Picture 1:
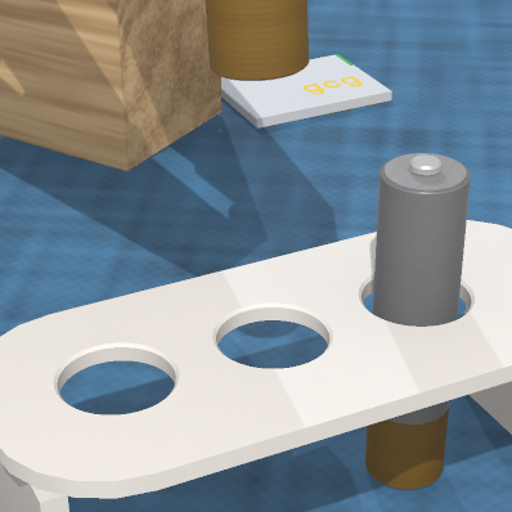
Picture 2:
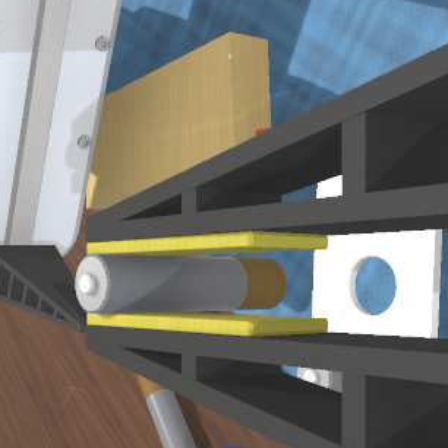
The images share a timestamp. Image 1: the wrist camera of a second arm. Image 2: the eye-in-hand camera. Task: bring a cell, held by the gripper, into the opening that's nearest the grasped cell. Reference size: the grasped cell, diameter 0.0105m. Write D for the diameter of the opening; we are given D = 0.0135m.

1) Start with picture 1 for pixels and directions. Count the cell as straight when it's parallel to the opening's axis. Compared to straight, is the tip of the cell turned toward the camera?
Yes
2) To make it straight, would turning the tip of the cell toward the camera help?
No
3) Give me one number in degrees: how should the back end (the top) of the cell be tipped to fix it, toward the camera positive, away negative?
+5°
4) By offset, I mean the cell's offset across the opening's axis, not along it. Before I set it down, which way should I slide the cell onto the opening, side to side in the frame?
Right
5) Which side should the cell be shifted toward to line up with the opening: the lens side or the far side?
the lens side
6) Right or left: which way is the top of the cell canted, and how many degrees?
Left, 2 degrees
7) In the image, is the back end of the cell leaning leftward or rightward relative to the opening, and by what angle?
Leftward, 2°
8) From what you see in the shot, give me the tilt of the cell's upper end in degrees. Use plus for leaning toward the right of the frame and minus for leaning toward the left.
-2°
